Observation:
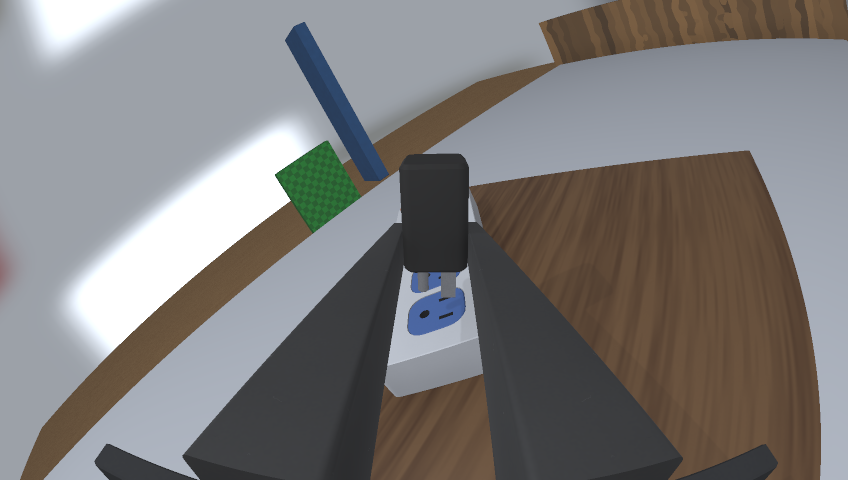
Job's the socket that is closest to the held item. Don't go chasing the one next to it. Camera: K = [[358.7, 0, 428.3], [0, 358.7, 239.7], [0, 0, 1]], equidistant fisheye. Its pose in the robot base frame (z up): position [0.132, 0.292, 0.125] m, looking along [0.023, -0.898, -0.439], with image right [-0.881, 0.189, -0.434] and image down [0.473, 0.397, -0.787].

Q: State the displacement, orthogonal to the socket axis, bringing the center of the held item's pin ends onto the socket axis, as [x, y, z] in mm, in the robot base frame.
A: [5.5, -2.2, 0.0]
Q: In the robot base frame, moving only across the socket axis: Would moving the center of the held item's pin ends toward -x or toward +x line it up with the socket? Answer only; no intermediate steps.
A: +x
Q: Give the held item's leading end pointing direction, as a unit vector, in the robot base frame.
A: [0.42, 0.03, -0.91]
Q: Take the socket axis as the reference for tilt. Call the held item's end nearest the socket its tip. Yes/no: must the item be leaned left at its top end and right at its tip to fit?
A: yes
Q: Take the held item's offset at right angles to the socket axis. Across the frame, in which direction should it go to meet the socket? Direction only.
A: left
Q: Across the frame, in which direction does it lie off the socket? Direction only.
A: right
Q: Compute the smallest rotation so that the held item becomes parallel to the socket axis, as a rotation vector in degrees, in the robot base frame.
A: [-2, 25, 0]
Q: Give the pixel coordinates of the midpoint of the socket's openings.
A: (435, 310)
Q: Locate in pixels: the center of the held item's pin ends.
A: (436, 289)
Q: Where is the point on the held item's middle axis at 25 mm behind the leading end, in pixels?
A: (435, 238)
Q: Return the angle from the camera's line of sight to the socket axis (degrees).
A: 54
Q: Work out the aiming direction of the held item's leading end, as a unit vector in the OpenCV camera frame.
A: [0.02, 0.92, 0.38]
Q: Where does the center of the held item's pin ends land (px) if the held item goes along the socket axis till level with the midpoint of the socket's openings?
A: (446, 307)
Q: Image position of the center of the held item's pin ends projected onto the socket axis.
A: (425, 293)
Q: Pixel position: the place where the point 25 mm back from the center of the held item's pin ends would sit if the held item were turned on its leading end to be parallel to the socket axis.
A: (411, 246)
